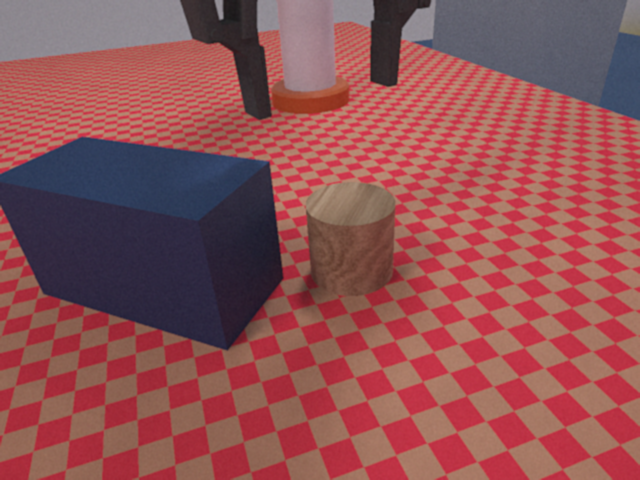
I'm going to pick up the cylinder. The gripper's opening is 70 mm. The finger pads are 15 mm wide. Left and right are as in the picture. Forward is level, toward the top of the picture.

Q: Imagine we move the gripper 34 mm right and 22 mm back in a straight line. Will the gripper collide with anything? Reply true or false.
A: false
